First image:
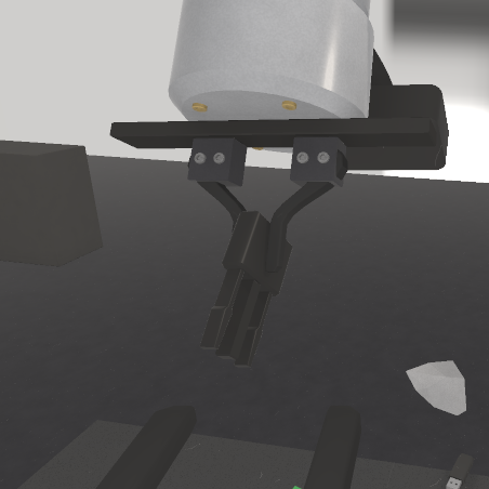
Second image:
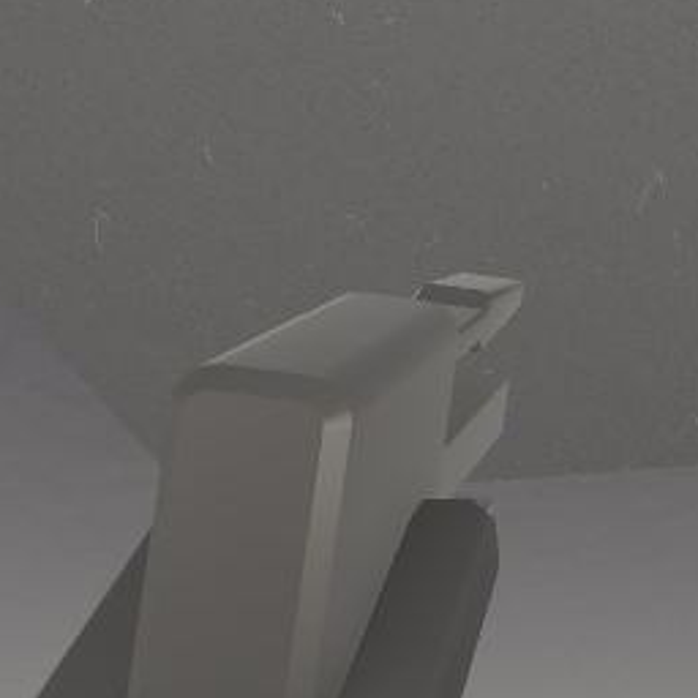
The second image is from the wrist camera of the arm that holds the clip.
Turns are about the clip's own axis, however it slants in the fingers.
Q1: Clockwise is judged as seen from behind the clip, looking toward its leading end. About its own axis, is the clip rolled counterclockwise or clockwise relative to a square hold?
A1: Clockwise

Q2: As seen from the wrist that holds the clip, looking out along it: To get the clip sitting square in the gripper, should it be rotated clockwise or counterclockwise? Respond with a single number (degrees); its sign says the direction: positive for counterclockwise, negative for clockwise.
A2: +8

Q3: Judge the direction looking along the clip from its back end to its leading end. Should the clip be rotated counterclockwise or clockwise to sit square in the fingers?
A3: Counterclockwise
